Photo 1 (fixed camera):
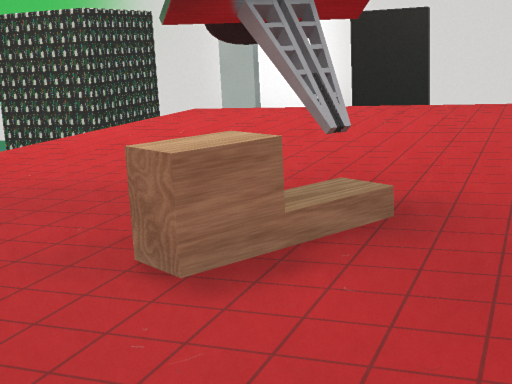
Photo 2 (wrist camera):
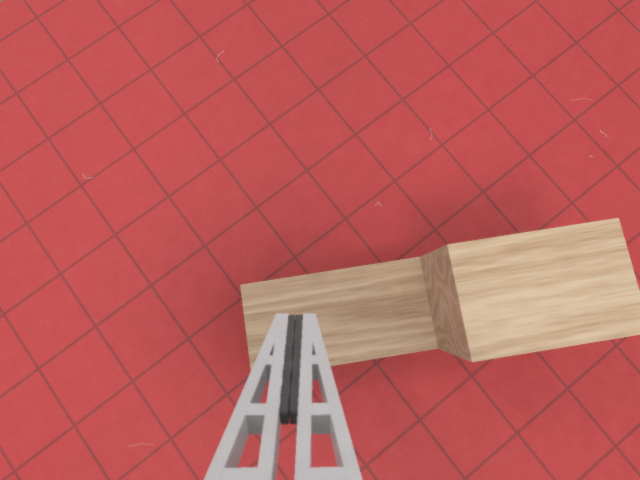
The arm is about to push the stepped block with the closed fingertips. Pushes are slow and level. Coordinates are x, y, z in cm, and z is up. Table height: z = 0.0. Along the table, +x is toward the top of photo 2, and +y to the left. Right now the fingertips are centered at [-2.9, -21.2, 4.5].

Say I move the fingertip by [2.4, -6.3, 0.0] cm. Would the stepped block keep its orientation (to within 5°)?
No.

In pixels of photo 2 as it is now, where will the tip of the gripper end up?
[493, 243]

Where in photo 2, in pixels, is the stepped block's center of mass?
[454, 298]

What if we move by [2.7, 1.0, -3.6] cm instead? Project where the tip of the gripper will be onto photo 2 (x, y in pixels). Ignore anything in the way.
[277, 250]

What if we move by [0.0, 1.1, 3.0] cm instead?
[242, 325]
